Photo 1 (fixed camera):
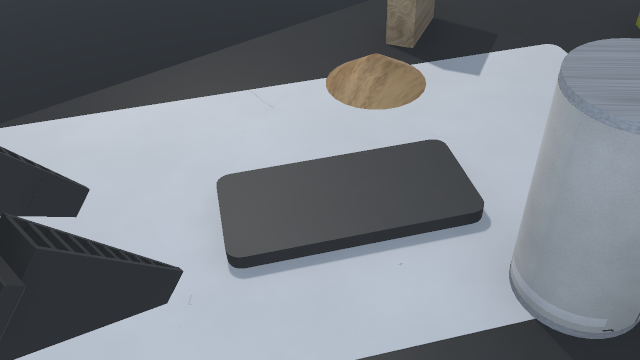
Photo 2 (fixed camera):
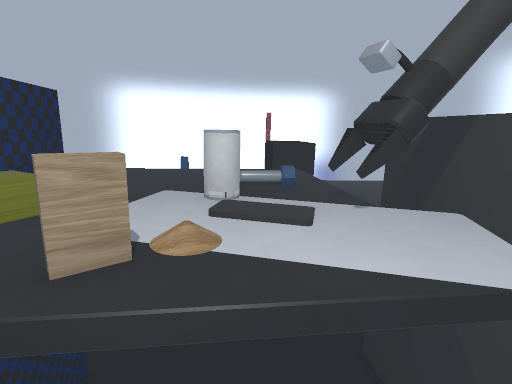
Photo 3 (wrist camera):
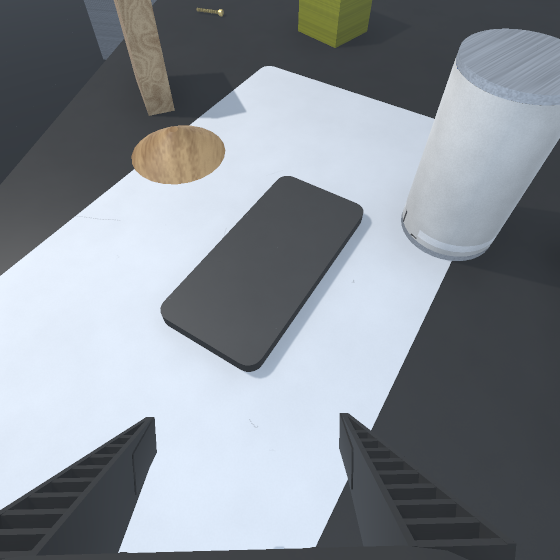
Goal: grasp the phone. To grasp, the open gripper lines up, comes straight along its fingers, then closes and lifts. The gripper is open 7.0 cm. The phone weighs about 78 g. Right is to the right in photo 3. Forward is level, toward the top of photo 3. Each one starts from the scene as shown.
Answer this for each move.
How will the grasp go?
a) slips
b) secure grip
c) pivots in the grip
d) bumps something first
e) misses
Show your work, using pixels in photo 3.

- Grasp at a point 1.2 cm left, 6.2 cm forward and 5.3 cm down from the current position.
Open fingertips: [175, 349] and [298, 347]
Their height above the table: 1.0 cm
Way in: clear.
The fingers overlap it by 0.6 cm from their tips.
They meet a corner or a slope.
That's too steep for friction to hold.
Answer: a

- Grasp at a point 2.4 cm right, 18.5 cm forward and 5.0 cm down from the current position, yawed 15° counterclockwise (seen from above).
Open fingertips: [249, 204] and [339, 186]
Their height above the table: 1.3 cm
Way in: a finger hits the phone at [250, 214].
Answer: d
